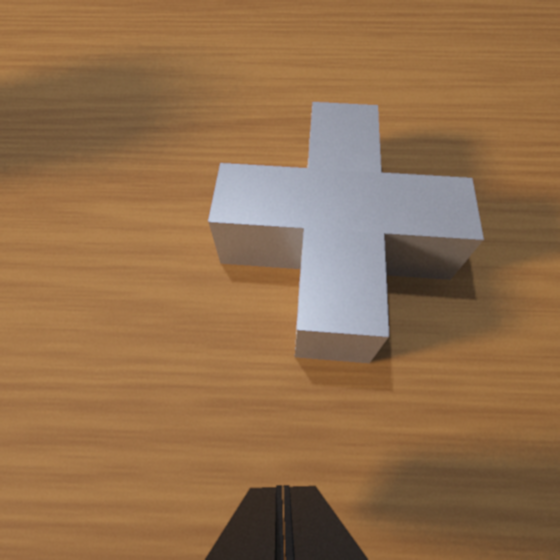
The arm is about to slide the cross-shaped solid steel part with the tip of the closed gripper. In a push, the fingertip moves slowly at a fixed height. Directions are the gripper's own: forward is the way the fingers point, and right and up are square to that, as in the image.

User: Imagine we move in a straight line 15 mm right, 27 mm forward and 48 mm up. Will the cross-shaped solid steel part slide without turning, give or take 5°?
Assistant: Yes
